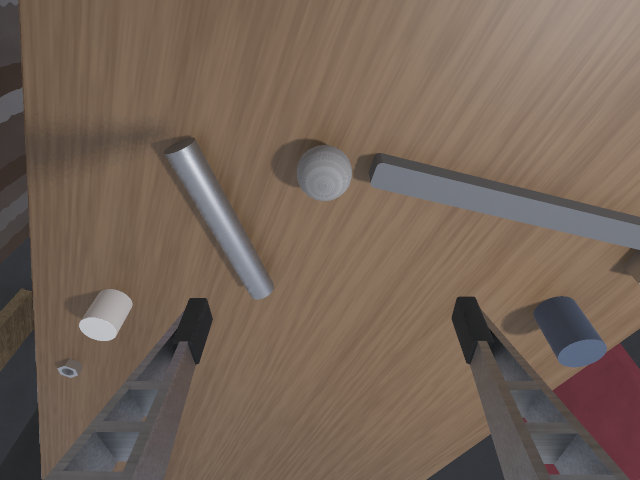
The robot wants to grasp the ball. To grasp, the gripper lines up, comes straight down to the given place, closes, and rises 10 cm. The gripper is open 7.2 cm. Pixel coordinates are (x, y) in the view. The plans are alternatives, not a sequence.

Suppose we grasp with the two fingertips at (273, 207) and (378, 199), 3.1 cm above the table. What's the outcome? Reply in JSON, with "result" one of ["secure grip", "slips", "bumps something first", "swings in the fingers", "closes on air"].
{"result": "slips"}

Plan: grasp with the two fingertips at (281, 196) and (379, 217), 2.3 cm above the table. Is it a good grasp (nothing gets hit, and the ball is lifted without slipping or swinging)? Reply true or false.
false

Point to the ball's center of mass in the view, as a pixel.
(324, 173)
